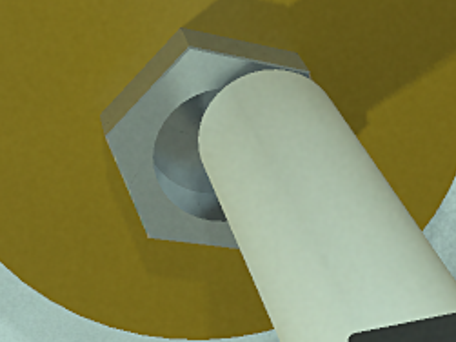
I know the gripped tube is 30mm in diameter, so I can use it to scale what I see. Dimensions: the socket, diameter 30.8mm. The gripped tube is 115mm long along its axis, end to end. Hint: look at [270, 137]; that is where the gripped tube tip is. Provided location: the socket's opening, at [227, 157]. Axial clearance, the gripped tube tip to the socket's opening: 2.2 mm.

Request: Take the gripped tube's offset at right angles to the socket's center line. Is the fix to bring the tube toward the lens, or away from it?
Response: Away from the lens, 1.2 mm.
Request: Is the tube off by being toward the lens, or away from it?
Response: Toward the lens, 1.2 mm.
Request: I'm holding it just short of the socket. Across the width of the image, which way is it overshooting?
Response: To the right.
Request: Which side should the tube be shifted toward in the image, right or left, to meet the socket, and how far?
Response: Left, 9.8 mm
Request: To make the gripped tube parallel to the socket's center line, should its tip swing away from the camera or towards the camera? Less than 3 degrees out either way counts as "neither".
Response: neither
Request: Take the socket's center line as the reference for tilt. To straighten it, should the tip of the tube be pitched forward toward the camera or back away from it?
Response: The tip should be pitched back away from the camera.
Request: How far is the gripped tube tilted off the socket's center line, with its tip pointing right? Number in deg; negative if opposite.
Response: -0.8
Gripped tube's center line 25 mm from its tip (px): [302, 195]
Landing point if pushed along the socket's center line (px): [267, 133]
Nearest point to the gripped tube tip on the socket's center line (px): [229, 161]
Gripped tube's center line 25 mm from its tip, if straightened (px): [299, 193]
